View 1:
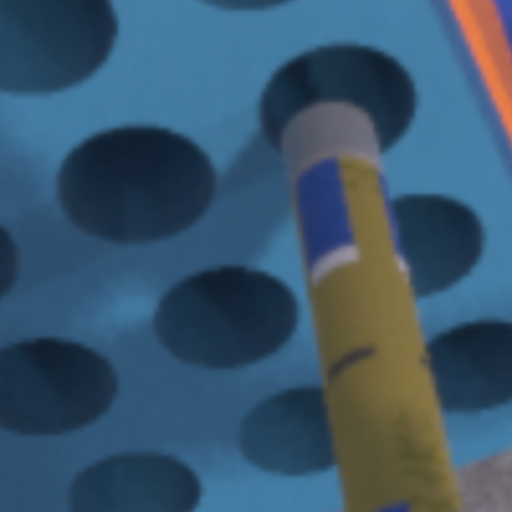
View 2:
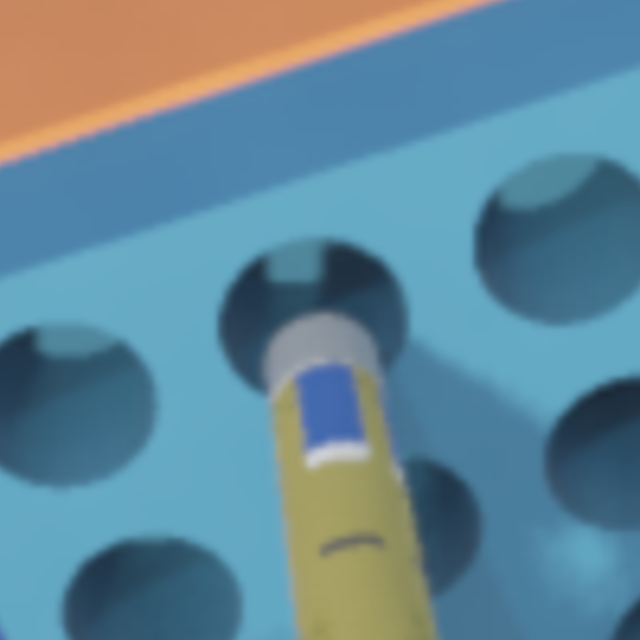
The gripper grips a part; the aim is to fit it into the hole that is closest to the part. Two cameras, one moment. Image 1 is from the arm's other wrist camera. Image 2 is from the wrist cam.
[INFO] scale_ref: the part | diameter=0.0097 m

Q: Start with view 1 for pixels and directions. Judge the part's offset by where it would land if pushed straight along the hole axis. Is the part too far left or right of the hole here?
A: left
